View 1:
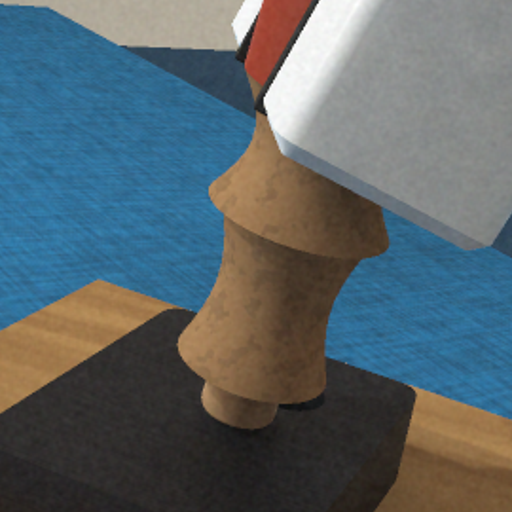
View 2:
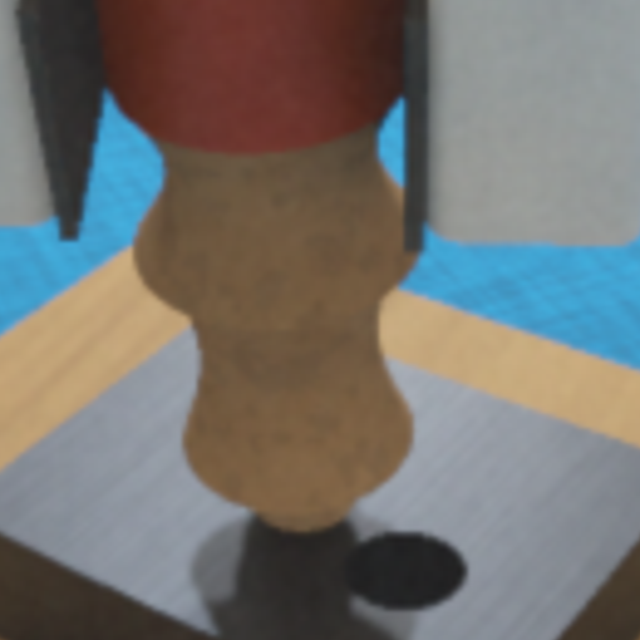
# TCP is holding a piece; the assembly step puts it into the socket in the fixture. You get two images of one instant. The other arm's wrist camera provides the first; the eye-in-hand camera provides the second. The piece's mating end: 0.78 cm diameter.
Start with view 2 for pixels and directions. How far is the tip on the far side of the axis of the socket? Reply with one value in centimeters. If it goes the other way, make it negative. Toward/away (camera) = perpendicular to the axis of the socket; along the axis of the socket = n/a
0.7
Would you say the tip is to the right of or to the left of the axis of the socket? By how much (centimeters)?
0.7 cm left
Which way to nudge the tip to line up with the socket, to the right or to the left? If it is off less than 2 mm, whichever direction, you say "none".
Right
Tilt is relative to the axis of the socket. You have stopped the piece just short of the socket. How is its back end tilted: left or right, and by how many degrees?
Left, 3°
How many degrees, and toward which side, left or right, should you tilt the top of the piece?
3 degrees, right
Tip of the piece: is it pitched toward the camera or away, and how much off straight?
Away, 6°
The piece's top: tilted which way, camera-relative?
Toward the camera.
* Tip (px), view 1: (237, 408)
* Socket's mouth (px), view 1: (288, 392)
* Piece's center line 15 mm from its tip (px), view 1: (278, 280)
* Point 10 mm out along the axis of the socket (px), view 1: (304, 309)
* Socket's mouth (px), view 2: (404, 570)
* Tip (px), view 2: (304, 492)
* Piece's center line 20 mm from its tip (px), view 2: (281, 264)
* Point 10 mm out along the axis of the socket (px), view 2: (406, 451)
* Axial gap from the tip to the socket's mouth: 0.1 cm
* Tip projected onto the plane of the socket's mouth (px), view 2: (304, 505)
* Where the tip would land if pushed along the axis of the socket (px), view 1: (235, 418)
